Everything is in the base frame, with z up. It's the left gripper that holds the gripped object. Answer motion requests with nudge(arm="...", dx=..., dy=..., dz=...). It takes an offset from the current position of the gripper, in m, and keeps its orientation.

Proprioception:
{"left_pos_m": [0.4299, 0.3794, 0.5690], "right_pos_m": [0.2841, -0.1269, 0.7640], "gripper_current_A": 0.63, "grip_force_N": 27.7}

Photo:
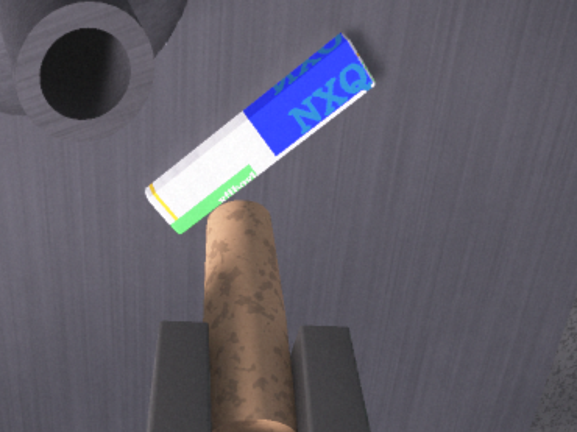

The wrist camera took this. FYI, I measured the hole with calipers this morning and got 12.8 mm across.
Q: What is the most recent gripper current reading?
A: 0.63 A
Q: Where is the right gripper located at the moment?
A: [0.2841, -0.1269, 0.7640]
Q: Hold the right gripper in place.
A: nudge(arm="right", dx=0.0000, dy=0.0000, dz=0.0000)
